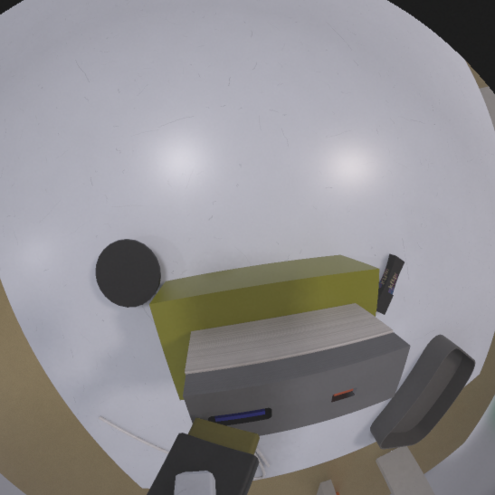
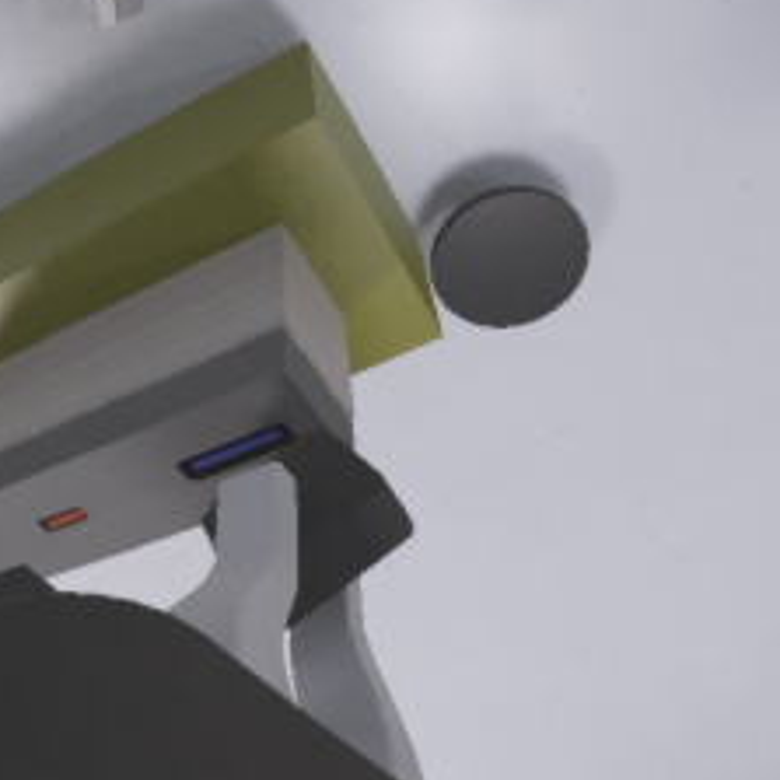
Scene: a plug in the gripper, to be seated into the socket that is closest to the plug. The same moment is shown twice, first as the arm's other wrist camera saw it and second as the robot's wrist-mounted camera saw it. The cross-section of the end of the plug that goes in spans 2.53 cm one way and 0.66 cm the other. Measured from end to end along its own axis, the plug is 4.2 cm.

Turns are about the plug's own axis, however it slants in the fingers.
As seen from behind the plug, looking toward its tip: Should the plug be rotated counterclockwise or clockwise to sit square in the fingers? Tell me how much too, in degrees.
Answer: counterclockwise, 4°
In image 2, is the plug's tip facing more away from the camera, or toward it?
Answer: away
